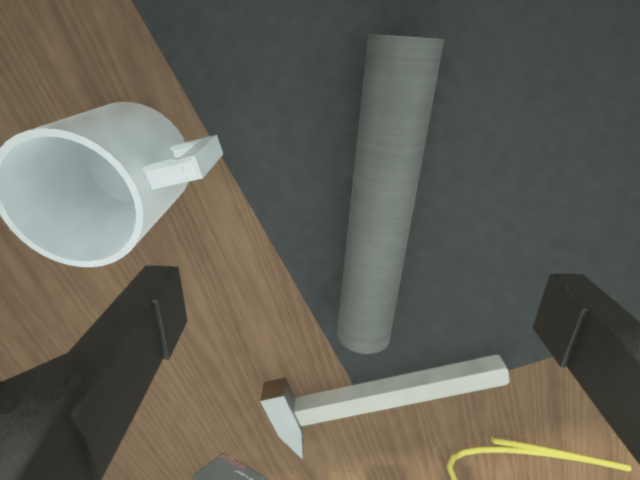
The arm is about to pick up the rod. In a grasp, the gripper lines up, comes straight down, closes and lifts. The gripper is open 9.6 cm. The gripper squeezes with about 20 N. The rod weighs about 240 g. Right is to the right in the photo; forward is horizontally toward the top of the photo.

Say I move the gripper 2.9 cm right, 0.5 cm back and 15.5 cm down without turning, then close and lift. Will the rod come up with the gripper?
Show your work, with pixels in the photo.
Open fingertips: [309, 156] and [465, 159]
Their height above the table: 1.9 cm
Way in: clear.
The fingers overlap it by 2.1 cm from their tips.
Width at the pads: 4.0 cm
Once gripped, the pads press on it head-on.
Weight: about 240 g
Center of mass: [380, 212], 3.6 cm horizontally from the middle of where it's gripped
The pads can hold that.
Answer: Yes

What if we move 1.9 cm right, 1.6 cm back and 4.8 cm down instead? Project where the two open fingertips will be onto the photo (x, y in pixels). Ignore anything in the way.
[277, 259] and [520, 263]

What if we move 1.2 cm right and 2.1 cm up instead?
[207, 349] and [639, 357]
